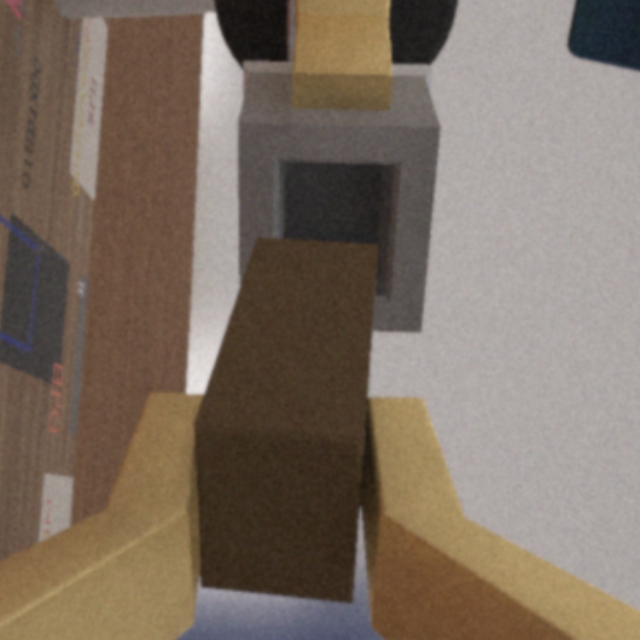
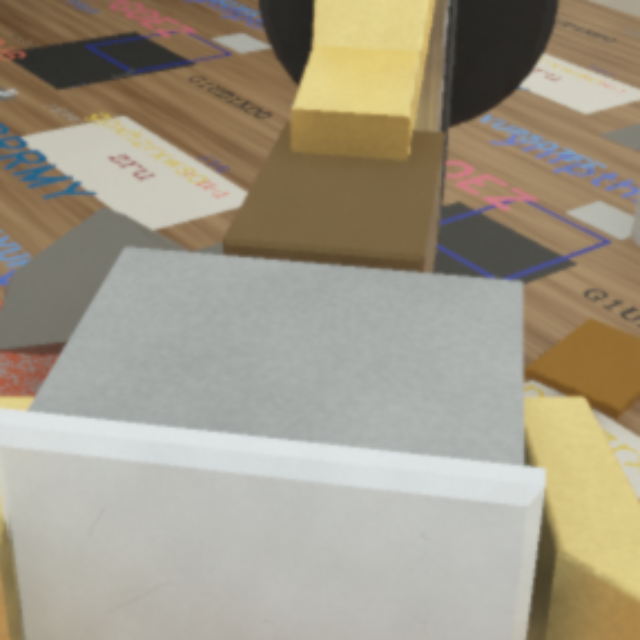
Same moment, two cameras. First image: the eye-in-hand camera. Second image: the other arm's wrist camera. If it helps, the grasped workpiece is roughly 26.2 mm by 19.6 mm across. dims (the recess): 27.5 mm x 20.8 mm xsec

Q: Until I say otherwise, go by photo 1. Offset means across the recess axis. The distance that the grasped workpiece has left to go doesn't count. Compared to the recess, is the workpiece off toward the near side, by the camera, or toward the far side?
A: Toward the far side, 2.9 mm.
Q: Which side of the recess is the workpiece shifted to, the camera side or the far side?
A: The far side, 2.9 mm.
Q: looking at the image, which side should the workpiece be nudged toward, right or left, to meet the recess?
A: right
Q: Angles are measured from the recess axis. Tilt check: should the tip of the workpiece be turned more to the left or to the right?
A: left
